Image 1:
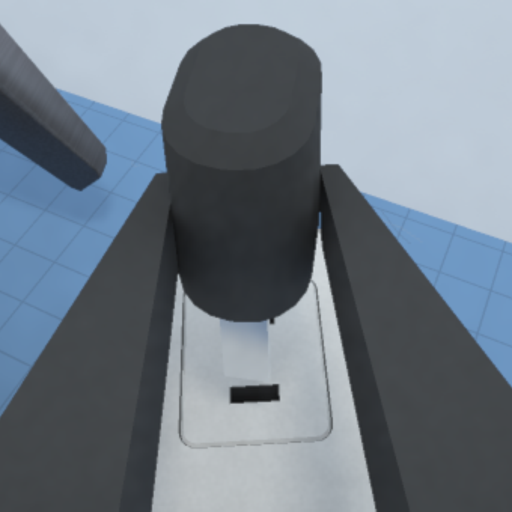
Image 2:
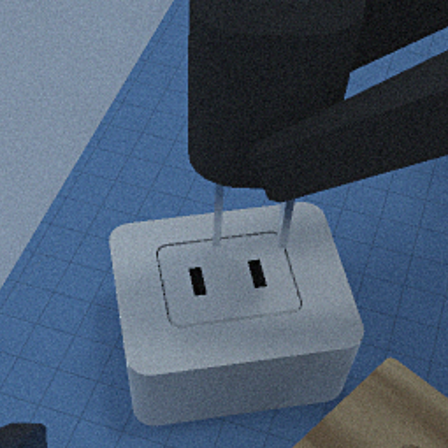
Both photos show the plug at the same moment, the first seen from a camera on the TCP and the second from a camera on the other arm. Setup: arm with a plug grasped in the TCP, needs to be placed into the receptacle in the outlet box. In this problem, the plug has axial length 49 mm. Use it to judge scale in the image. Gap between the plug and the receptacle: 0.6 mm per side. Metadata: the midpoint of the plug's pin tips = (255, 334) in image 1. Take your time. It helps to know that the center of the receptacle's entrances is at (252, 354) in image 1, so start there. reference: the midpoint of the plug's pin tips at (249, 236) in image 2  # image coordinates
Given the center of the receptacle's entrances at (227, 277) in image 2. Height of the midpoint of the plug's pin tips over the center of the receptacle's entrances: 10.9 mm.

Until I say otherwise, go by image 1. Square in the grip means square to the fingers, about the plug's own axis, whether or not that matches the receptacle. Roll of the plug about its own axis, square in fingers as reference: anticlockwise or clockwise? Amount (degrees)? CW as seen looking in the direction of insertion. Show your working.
Across its tip, its midline runs from (233, 331) to (276, 337)
Square in the fingers, that would run from (233, 335) to (276, 333)
So it's rolled about 12° clockwise
Final answer: 12 degrees clockwise
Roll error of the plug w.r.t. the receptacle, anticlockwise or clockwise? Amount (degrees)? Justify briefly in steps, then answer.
Across its tip, its midline runs from (233, 331) to (276, 337)
Matched to the receptacle, that would run from (233, 335) to (276, 333)
So it's rolled about 12° clockwise
Final answer: 12 degrees clockwise
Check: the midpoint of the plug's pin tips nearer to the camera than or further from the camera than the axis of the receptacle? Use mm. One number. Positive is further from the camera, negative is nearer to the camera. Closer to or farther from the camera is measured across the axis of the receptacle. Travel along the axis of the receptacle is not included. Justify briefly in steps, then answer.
Image 1: tip at (255, 334), receptacle at (252, 354)
Image 2: tip at (249, 236), receptacle at (227, 277)
Let g be the gap along the axis, d the offset away from image 1's camera, and s the offset to the right in image 1
s ≈ 0.5 mm
In image 1 it looks 2.6 mm out along the axis: 0.54 g + 0.84 d = 2.6
In image 2 it looks 8.1 mm out along the axis: 0.64 g - 0.19 d + 0.74 s = 8.1
Solving: g = 10.9 mm, d = -3.9 mm
Final answer: -3.9
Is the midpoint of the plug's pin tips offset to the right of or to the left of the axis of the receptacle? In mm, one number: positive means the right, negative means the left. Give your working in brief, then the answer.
Tip at (255, 334), receptacle at (252, 354)
Gap along the axis ≈ 10.9 mm
Pushed straight in, it lands at (257, 377)
Its miss has a component of 3.3 px to the right
Scale that way ≈ 6.52 px/mm
Offset = 3.3 / 6.52 = 0.5 mm
Final answer: +0.5
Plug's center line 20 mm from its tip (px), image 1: (251, 243)
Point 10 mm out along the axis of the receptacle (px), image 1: (250, 315)
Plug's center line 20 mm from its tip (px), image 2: (258, 154)
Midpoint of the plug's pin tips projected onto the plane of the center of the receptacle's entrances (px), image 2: (244, 273)
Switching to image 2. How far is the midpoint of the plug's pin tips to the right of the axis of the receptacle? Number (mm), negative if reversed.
+3.5
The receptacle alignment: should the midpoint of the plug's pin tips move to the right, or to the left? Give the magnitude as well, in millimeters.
3.5 mm left
